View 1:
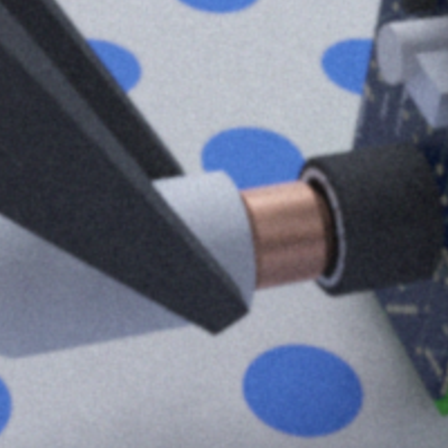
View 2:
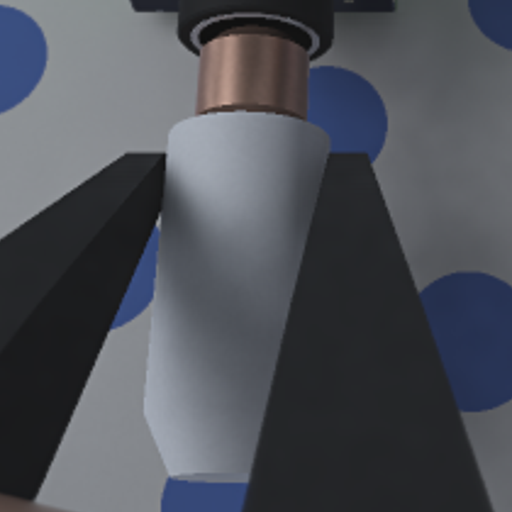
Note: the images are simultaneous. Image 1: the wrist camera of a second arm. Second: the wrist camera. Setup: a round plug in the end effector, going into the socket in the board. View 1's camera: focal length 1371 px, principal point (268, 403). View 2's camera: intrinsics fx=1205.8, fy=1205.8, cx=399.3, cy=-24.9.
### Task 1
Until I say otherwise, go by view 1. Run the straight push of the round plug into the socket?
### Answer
Yes. It's lined up and straight, so slide it straight in.
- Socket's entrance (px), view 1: (320, 228)
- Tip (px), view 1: (319, 228)
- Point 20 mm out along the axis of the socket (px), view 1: (191, 250)
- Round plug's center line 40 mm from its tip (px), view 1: (54, 275)
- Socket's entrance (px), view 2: (255, 40)
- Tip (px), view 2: (255, 41)
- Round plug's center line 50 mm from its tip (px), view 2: (232, 432)
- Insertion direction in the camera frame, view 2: [0.00, -0.89, 0.45]
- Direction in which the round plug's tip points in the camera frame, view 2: [0.00, -0.89, 0.45]
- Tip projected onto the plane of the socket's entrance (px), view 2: (256, 40)
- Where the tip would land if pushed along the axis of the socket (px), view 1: (320, 228)
